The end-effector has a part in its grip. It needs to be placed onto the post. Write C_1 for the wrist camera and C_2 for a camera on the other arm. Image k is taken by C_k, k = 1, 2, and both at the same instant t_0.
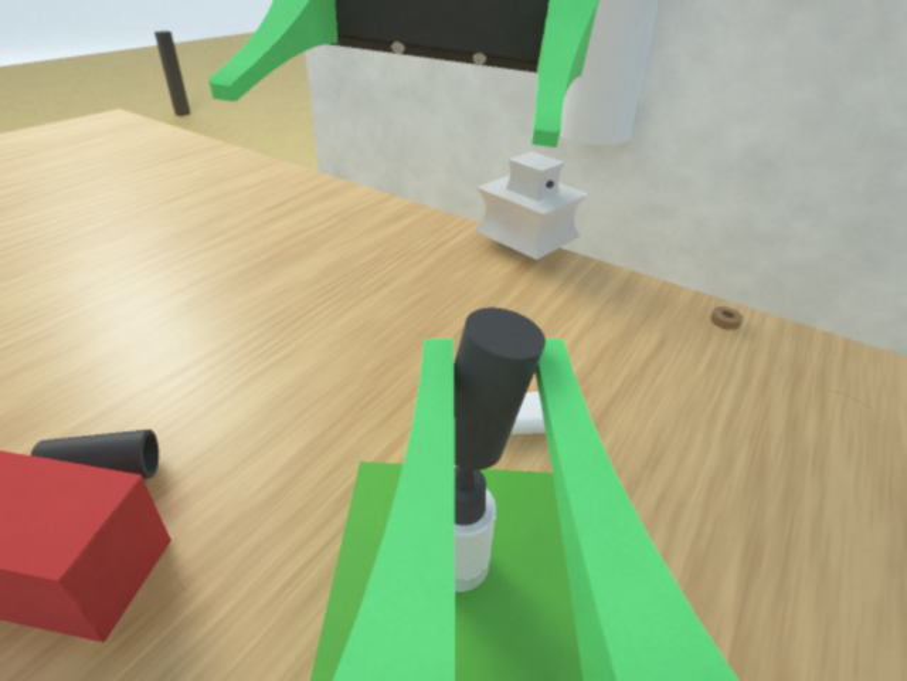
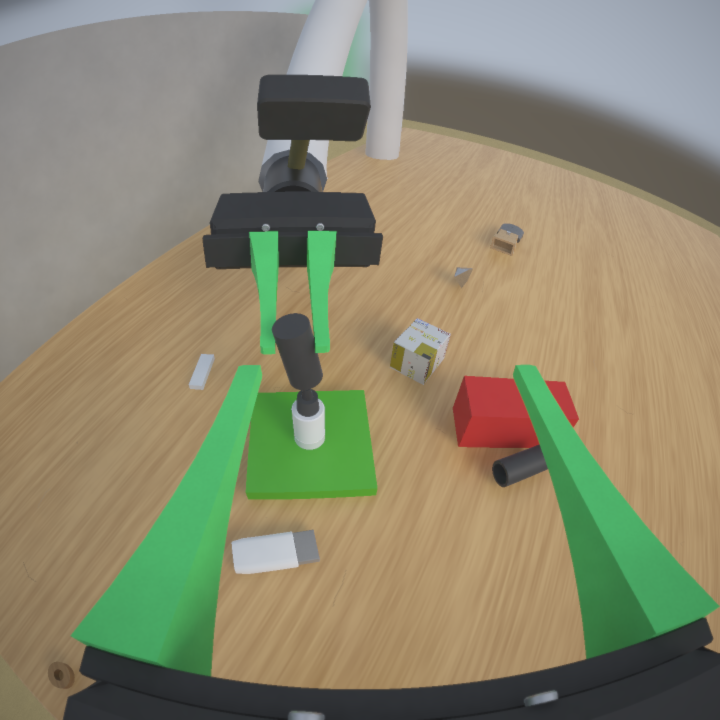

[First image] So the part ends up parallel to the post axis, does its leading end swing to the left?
No
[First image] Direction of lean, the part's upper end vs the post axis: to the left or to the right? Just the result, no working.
Right
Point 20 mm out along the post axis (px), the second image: (305, 361)
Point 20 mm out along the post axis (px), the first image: (470, 410)
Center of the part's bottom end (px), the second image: (306, 377)
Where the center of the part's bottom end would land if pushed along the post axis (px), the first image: (466, 465)
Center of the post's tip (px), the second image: (306, 388)
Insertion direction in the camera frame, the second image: [-0.06, 0.71, 0.70]
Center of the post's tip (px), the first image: (466, 465)
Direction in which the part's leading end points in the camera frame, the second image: [0.11, 0.69, 0.72]
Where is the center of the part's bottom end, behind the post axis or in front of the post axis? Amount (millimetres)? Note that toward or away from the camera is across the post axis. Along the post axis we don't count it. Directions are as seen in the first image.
0 mm
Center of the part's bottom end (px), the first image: (468, 442)
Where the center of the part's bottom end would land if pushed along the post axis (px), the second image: (306, 388)
